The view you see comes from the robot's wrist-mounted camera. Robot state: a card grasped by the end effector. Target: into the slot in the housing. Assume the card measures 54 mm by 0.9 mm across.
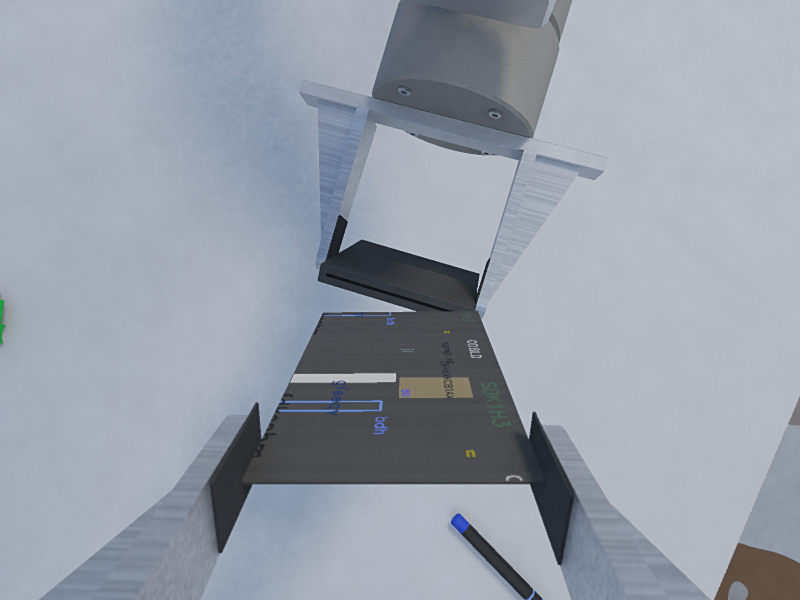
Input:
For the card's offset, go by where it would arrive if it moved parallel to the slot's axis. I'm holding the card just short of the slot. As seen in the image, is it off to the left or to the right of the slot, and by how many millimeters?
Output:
To the right, 5.2 mm
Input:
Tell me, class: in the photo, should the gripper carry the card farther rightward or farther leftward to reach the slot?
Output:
It should carry it farther leftward.
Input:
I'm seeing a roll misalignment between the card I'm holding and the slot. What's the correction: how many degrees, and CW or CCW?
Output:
15° CW
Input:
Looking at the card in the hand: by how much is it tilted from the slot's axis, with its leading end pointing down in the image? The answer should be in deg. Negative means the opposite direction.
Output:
-2
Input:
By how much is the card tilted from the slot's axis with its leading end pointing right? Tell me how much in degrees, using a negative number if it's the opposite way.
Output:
-10
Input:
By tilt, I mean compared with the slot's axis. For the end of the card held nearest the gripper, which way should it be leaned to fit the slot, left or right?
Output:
left
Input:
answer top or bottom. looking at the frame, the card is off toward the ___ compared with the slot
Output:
bottom
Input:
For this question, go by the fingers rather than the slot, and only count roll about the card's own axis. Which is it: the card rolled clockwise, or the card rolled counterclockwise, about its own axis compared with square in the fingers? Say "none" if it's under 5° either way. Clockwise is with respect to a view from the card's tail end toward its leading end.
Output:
none
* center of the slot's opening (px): (393, 294)
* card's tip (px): (400, 312)
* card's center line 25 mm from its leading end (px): (398, 342)
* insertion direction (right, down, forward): [0.19, -0.28, 0.94]
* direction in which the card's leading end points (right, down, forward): [0.02, -0.33, 0.94]
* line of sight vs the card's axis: 21°
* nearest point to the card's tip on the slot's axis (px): (385, 305)
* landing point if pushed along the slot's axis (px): (407, 301)
